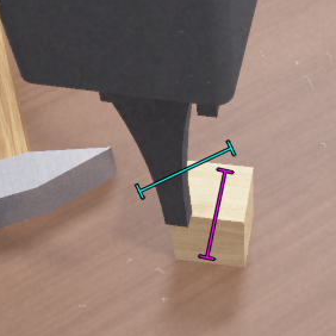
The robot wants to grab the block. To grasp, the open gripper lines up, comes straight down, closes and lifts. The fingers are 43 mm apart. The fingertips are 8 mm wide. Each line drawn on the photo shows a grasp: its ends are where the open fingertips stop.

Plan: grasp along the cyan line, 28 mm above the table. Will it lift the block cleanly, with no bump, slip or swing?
No.
